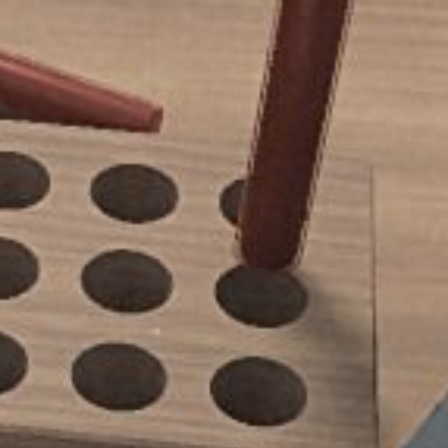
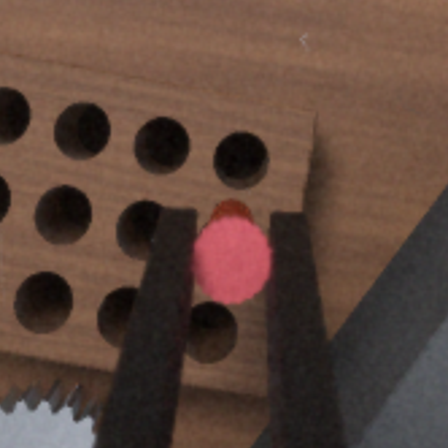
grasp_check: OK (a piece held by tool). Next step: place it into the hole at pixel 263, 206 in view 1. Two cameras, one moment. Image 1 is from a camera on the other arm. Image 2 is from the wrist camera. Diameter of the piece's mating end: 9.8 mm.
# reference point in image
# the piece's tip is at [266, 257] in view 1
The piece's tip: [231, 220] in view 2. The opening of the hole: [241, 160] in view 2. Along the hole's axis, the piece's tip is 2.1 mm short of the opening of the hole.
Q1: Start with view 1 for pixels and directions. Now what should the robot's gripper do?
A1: Shift the piece 1.8 mm to the left and 13.3 mm further from the camera. Then push it straight in.
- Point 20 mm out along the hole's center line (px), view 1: [285, 97]
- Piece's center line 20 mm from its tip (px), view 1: [287, 145]
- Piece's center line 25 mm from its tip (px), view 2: [231, 228]
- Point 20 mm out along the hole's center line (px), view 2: [241, 165]
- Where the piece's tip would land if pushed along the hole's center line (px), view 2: [231, 219]
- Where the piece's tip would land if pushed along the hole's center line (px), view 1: [264, 268]
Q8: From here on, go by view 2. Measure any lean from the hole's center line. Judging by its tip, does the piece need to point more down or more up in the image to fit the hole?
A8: up
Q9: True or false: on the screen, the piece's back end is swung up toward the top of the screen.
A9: True
